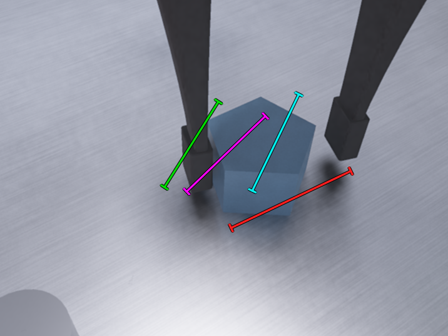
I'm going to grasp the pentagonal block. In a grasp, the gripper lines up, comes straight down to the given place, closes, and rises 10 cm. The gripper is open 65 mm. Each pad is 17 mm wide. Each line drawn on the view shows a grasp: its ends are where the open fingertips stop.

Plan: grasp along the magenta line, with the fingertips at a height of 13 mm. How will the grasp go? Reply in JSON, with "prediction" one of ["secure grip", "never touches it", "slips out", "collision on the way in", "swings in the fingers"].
{"prediction": "secure grip"}
